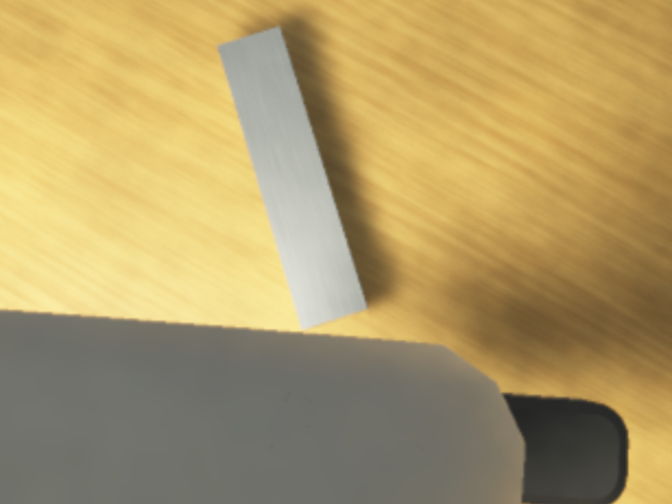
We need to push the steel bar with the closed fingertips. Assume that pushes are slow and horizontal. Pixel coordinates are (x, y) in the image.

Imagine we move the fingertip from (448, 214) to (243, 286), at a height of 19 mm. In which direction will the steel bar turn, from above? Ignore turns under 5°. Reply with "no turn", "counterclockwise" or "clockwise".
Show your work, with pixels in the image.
In the image, it goes mostly left.
The center of mass is at (292, 178).
The push's line passes below the center of mass.
Pushing left, below the center of mass, turns it clockwise.
Answer: clockwise
